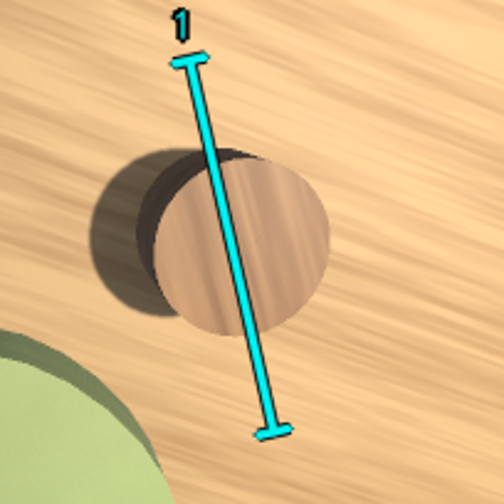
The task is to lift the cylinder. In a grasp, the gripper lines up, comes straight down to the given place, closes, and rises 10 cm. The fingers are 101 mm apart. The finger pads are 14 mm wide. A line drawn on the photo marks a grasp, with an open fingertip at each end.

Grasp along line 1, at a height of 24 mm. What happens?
It's held firmly, and lifts cleanly.
